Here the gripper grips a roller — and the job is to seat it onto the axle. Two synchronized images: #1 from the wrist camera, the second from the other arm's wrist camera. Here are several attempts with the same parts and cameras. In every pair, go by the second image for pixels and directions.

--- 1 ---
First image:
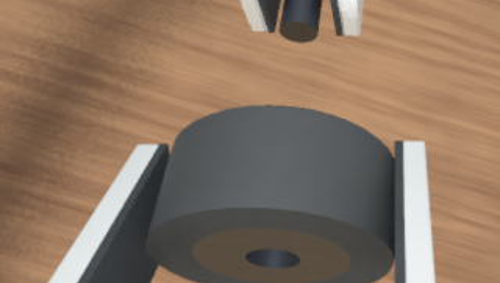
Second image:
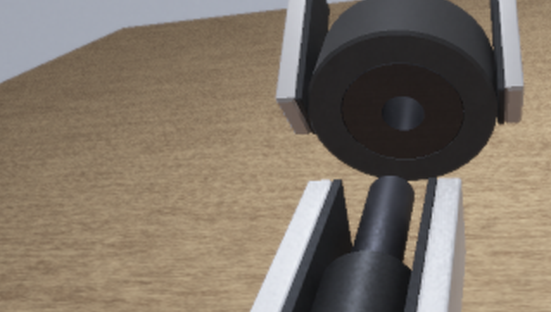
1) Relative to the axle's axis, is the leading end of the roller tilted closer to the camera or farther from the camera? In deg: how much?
farther, 6.8°
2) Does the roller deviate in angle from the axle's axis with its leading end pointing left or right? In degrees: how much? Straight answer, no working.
right, 3.7°
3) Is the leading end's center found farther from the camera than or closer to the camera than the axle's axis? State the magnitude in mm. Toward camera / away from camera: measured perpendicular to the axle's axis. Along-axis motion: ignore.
farther, 0.6 mm
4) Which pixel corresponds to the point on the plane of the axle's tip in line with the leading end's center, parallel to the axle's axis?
(382, 195)

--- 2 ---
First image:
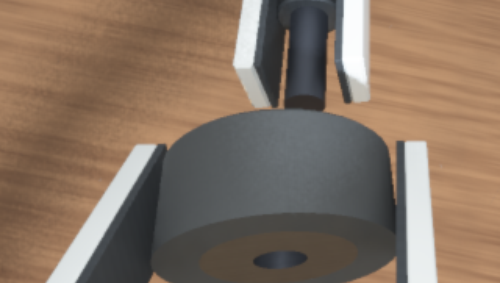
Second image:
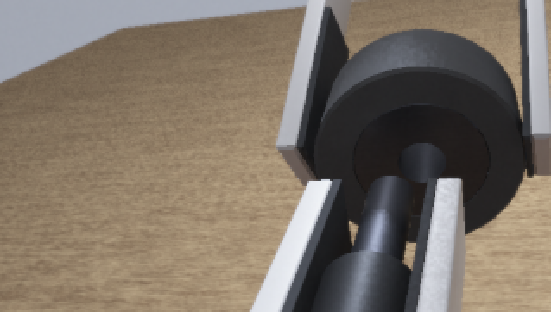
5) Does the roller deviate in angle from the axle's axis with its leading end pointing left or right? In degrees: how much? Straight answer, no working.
right, 3.8°
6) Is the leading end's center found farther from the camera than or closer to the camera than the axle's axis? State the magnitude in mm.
farther, 0.2 mm
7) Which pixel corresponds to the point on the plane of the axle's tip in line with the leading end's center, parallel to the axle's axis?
(415, 199)

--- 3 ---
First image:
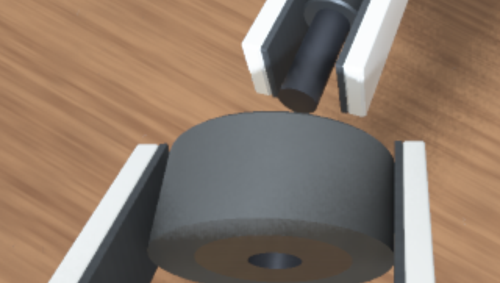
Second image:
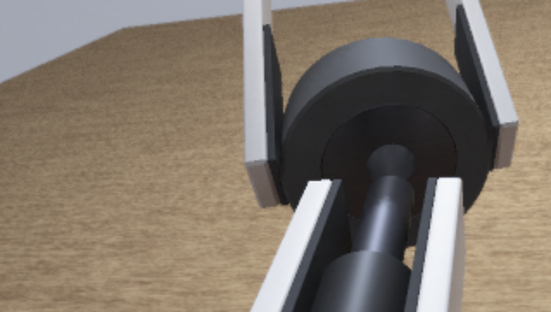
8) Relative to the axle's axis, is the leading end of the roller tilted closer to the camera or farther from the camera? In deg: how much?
closer, 8.5°
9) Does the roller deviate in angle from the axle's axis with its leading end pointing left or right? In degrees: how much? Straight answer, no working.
right, 12.9°
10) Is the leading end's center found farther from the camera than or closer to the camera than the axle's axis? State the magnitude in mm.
farther, 3.0 mm
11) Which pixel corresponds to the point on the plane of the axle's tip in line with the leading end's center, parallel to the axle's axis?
(380, 205)

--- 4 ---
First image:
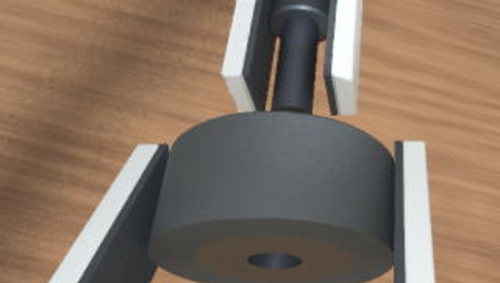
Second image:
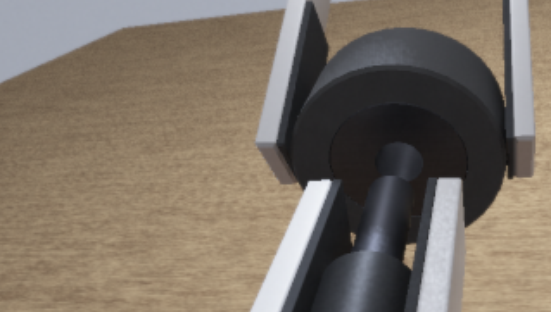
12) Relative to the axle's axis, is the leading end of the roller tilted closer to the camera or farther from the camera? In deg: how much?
0.0°
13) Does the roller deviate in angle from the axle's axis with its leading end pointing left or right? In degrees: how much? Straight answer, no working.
0.0°
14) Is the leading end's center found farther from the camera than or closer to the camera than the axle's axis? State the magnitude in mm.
0.0 mm
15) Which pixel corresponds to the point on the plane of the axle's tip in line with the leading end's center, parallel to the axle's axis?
(391, 194)

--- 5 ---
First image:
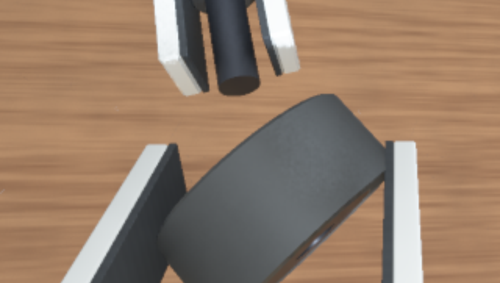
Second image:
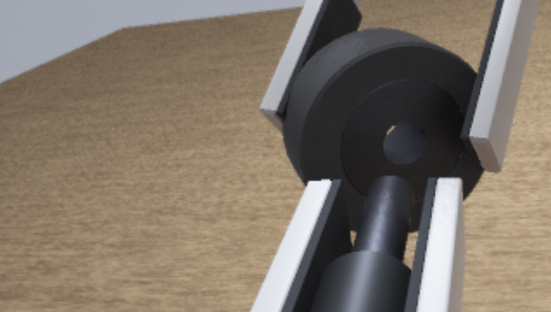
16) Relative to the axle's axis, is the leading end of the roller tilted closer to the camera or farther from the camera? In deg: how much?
closer, 19.0°
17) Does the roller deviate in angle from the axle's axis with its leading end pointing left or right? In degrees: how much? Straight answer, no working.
right, 23.7°
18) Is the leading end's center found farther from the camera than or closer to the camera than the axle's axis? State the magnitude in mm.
farther, 0.1 mm
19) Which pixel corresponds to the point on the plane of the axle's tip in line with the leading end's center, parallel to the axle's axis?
(393, 195)

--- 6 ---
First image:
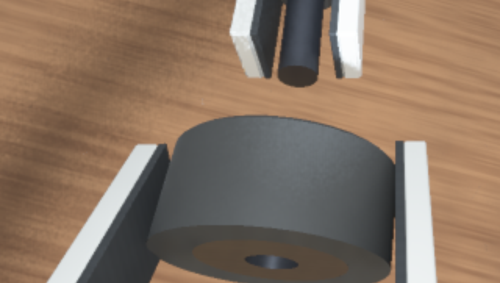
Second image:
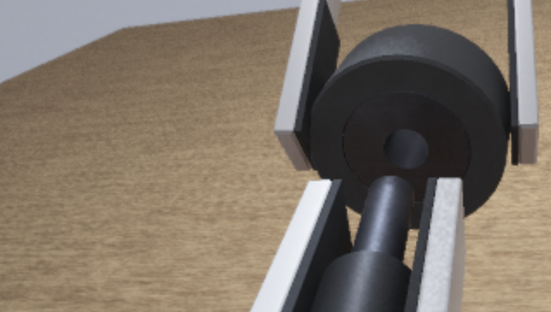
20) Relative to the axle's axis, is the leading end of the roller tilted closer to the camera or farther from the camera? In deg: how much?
closer, 1.2°
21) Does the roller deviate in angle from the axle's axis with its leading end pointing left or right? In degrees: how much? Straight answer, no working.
left, 4.9°
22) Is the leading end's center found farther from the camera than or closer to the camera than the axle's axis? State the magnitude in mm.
farther, 2.2 mm
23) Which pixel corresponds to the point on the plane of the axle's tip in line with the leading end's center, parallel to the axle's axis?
(393, 204)
